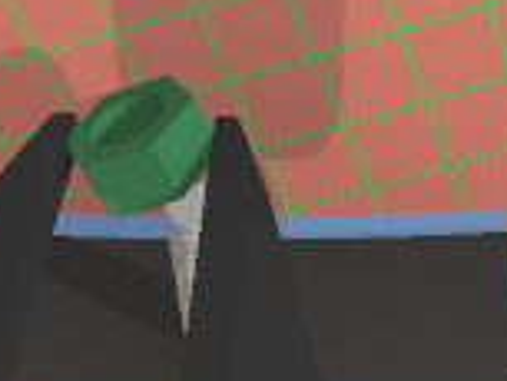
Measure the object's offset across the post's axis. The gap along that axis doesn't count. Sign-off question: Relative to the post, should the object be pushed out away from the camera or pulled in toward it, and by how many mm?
Out away from the camera, 2.4 mm
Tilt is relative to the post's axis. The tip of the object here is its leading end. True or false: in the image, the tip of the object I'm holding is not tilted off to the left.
True
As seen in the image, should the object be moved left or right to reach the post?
Right
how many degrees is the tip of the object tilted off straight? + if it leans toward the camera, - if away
+5°
